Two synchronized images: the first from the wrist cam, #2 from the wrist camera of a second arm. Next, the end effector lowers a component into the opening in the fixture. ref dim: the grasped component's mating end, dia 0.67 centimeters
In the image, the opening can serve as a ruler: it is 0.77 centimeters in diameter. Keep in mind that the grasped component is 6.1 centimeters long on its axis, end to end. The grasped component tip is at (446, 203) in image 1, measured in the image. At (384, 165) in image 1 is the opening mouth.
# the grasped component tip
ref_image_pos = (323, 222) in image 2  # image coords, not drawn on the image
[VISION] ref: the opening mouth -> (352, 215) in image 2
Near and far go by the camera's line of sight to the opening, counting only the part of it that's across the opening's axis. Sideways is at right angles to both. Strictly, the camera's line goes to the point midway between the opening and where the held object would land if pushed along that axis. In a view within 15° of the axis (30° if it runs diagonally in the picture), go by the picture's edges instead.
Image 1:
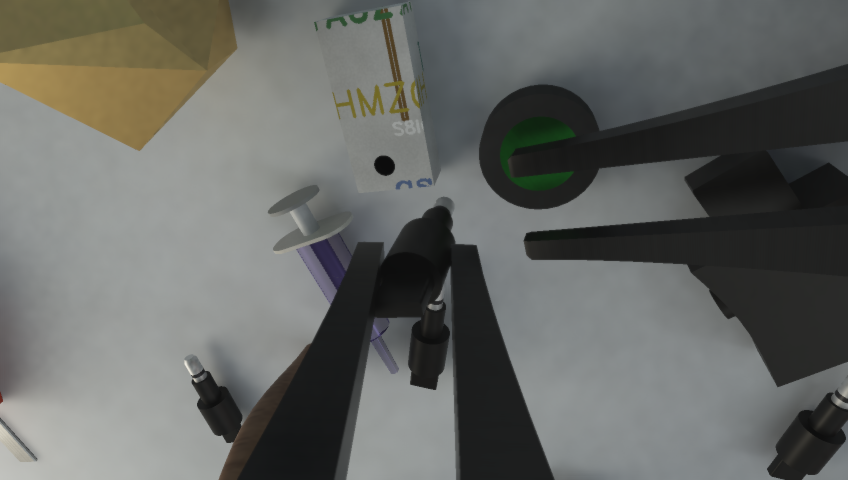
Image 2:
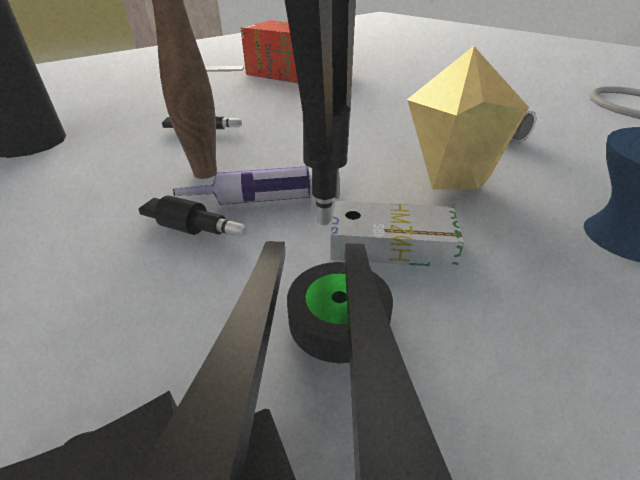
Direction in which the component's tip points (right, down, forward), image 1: [0.23, -0.47, 0.85]
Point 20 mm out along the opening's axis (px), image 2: (354, 178)
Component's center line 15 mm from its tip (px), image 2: (324, 191)
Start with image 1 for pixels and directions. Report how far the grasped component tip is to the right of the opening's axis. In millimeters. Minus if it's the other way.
25
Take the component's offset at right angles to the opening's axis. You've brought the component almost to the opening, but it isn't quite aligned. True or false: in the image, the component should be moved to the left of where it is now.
True
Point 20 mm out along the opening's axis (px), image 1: (368, 188)
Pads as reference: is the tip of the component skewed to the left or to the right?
Right
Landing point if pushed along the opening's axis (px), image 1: (450, 191)
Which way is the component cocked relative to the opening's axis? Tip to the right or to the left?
Right
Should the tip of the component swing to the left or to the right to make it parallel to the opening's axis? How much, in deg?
2.3 degrees left
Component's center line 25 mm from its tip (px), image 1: (429, 238)
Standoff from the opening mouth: 10 mm
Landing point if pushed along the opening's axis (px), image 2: (323, 241)
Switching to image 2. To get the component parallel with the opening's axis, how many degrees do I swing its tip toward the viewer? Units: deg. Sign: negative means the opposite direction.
-2.0
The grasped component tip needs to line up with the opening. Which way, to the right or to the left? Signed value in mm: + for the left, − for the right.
-13
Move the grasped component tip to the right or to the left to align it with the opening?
Right
